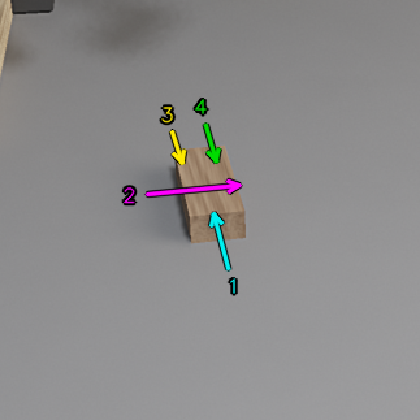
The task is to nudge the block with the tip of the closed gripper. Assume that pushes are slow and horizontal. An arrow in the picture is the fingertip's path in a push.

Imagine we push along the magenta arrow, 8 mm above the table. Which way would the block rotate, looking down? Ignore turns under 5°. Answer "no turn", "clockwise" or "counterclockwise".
clockwise
